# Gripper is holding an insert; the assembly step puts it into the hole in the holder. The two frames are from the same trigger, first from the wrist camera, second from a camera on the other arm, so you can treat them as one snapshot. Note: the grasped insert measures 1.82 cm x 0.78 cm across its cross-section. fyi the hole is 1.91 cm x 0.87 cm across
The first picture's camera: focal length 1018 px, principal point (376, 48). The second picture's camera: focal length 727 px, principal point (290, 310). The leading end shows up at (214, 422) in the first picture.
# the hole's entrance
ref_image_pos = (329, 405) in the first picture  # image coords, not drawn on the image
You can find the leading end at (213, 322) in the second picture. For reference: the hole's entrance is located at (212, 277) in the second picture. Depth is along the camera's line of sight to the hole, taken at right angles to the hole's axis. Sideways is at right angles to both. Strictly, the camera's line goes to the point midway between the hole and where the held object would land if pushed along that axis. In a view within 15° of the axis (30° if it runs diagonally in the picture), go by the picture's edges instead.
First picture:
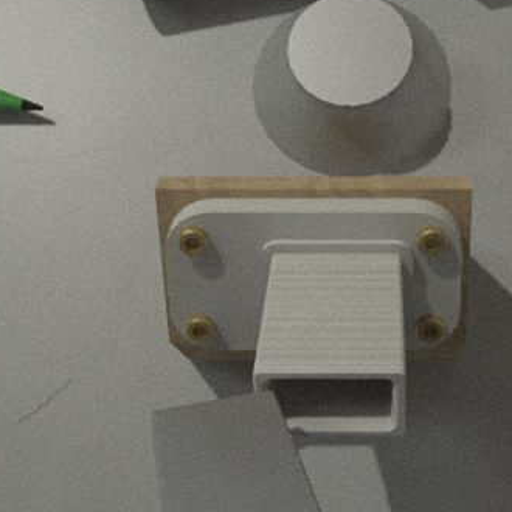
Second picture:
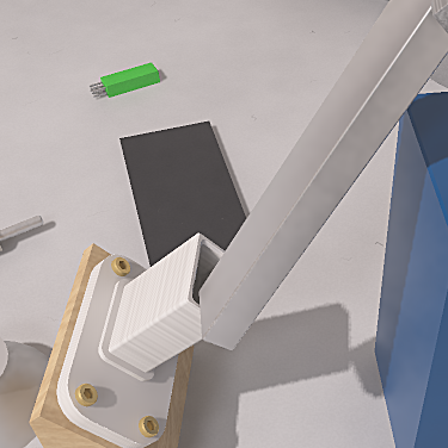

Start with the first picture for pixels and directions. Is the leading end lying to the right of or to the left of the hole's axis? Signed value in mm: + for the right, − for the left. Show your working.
Leading end at (214, 422), hole at (329, 405)
Gap along the axis ≈ 4.4 mm
Pushed straight in, it lands at (218, 401)
Its miss has a component of 110.8 px to the left
Scale that way ≈ 6.55 px/mm
Offset = 110.8 / 6.55 = 16.9 mm
Answer: -16.9

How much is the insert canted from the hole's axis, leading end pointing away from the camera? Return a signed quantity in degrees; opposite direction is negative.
16

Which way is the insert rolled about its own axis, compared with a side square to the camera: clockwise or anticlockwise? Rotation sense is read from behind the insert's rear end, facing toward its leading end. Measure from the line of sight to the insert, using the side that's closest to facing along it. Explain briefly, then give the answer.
Across its leading end, its midline runs from (156, 432) to (270, 412)
Square to the camera, that would run from (158, 441) to (269, 403)
So it's rolled about 10° clockwise
Answer: Clockwise

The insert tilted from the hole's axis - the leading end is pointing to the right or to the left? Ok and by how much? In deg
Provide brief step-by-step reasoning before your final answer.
Leading end at (214, 422)
10 mm back along its center line: (223, 457)
If it were straight, that would be at (204, 473)
The difference has a component of 17.7 px to the right
At about 7.2 px/mm, that's 17.7 / 7.2 = 2.5 mm
Its rear end leans asin(2.5 / 10) = 14° that way, so its leading end points to the left
Answer: Left, 14°
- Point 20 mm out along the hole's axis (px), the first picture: (323, 510)
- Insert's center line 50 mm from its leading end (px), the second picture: (337, 142)
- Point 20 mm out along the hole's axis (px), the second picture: (269, 239)
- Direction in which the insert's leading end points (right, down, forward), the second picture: [-0.53, 0.71, 0.46]
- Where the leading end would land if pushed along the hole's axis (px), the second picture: (201, 329)

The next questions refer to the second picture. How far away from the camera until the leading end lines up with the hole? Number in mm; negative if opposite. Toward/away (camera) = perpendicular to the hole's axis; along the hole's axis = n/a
14.3

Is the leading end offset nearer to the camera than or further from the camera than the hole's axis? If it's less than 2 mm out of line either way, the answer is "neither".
Nearer
